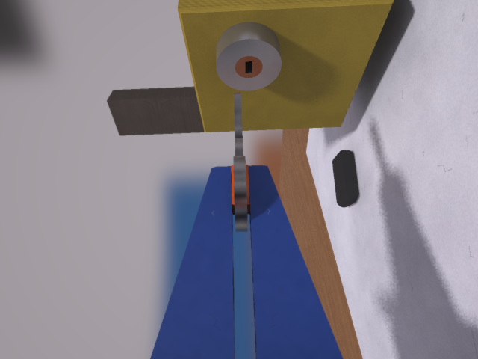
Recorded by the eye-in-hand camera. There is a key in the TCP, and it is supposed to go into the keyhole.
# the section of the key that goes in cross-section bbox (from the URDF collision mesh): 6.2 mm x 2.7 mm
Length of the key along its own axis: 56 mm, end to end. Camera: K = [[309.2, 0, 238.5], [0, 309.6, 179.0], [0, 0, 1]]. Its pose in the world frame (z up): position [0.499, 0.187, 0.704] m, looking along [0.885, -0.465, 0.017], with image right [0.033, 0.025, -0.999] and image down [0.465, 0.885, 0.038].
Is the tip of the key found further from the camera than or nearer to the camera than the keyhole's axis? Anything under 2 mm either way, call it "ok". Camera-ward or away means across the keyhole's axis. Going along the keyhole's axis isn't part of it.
Nearer
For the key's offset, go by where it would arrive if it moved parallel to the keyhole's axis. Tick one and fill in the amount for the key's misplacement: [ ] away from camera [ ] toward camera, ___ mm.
Toward camera, 4.8 mm
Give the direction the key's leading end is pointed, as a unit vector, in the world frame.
[0.00, -1.00, 0.00]
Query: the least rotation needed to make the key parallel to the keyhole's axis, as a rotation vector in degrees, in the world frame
[0, 0, 0]
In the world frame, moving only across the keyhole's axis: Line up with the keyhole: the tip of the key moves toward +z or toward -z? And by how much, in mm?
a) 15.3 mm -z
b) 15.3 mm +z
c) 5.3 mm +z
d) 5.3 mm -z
d
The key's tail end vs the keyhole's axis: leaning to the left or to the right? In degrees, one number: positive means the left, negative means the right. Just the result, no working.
0
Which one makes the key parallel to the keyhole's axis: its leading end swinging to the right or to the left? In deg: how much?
0°
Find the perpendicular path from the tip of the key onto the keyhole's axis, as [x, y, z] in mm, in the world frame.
[4.7, 0.0, -5.3]
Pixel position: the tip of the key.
(237, 93)
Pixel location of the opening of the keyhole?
(248, 67)
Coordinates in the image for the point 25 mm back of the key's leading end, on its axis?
(239, 146)
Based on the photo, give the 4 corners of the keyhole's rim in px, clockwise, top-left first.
(245, 61), (252, 61), (252, 72), (245, 73)
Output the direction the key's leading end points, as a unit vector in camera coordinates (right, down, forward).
[-0.03, -0.88, 0.47]
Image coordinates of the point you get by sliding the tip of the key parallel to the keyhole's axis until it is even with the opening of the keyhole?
(236, 59)
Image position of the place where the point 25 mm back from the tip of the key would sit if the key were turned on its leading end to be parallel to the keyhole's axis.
(239, 146)
